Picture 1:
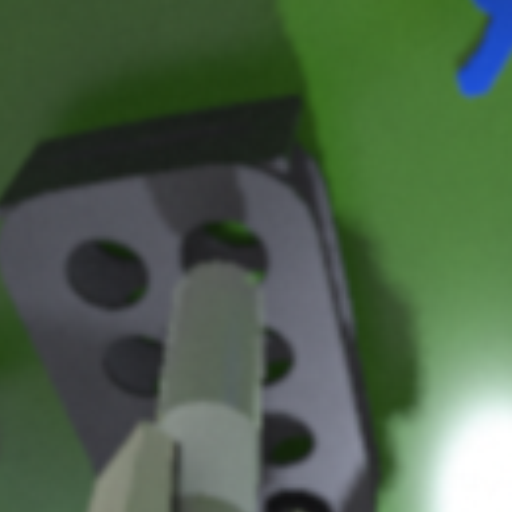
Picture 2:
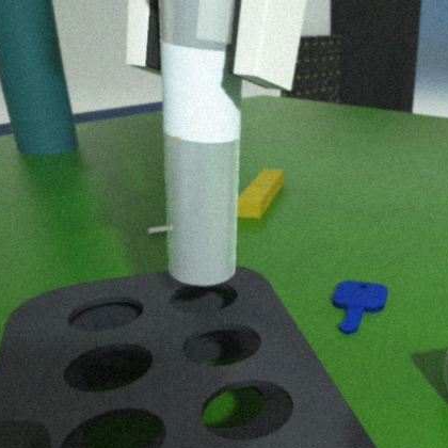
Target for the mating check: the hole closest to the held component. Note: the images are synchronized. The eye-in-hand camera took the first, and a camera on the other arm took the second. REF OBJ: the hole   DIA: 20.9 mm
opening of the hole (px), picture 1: x=223, y=259
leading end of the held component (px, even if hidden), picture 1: x=219, y=294
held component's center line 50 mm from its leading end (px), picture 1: x=204, y=469
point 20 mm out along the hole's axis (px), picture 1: x=208, y=311
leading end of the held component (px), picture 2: x=202, y=271
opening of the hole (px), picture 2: x=204, y=296
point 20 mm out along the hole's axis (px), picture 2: x=197, y=238
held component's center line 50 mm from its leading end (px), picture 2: x=202, y=101
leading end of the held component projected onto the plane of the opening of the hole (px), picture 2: x=205, y=300
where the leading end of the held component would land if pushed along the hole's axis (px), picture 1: x=226, y=269
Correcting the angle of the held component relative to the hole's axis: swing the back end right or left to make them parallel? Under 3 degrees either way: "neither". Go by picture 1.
left
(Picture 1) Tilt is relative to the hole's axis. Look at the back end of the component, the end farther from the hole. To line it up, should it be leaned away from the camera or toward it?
Toward it
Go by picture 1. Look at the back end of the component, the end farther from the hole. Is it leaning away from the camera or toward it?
Away
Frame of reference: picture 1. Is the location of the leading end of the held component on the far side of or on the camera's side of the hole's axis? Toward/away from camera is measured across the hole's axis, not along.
far side
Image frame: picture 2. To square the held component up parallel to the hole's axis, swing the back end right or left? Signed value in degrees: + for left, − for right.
+5
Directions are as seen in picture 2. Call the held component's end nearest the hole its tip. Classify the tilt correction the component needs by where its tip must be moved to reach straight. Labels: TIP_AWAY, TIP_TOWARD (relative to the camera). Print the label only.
TIP_TOWARD
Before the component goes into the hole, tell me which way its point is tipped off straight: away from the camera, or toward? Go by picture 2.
Away
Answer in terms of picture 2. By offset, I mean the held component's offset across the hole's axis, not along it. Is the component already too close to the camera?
Yes
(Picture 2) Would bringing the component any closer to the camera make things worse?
Yes
